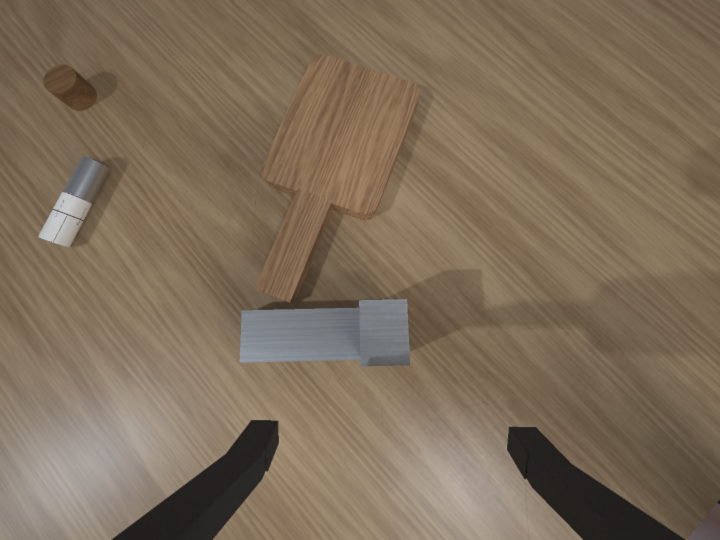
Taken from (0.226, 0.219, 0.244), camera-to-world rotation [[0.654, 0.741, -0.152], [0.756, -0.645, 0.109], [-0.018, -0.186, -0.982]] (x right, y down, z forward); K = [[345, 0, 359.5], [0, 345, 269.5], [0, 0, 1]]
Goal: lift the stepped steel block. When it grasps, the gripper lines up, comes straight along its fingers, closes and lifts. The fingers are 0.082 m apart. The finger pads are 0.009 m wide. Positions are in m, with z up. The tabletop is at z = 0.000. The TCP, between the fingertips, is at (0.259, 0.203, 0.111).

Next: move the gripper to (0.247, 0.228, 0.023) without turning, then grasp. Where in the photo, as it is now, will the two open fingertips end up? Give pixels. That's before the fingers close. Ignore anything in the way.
(332, 350) and (464, 352)

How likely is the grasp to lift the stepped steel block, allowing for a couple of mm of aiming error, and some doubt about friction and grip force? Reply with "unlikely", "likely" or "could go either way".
likely

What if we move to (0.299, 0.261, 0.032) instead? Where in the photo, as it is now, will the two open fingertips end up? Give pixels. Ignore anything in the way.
(432, 381) and (573, 384)

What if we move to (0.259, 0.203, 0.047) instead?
(308, 399) and (459, 403)
